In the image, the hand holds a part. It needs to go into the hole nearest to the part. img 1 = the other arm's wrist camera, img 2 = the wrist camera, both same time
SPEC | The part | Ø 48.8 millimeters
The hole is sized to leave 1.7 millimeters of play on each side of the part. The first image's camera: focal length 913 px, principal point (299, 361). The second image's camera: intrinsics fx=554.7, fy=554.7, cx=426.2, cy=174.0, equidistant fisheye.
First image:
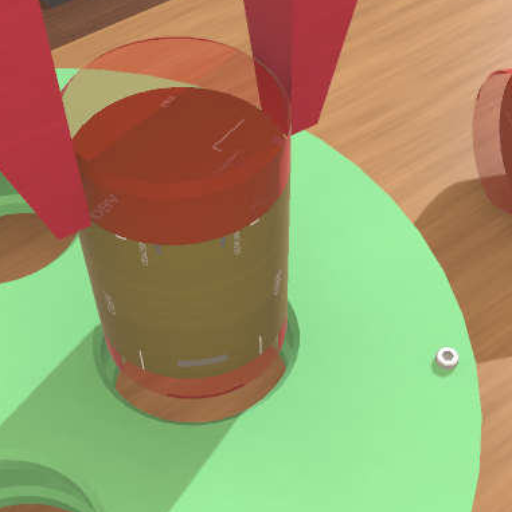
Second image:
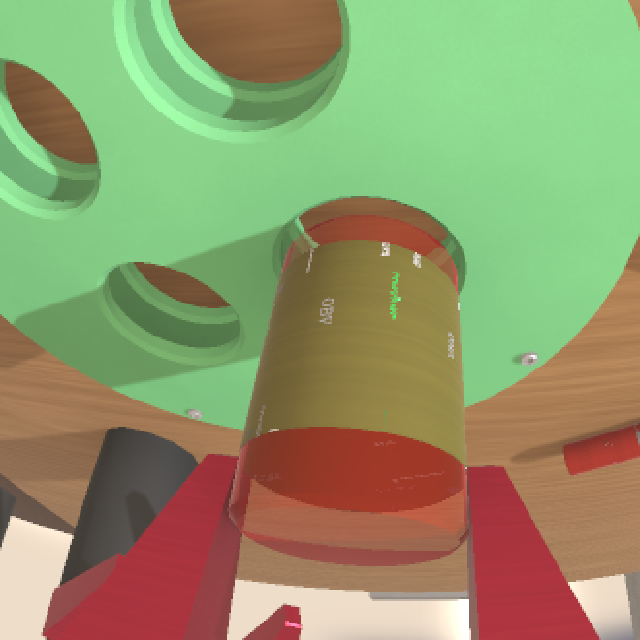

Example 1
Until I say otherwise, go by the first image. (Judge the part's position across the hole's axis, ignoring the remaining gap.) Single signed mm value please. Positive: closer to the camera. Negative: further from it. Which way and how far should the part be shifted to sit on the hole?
1
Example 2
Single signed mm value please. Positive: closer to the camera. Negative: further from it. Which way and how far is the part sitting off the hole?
-1
